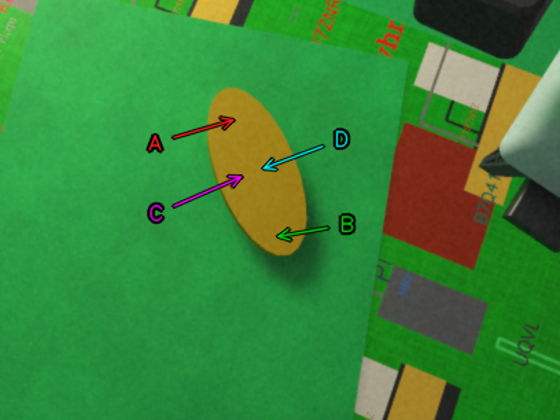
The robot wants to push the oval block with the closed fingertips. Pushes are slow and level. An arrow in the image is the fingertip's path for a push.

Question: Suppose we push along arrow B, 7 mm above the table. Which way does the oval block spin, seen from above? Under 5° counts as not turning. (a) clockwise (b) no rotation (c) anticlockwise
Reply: a
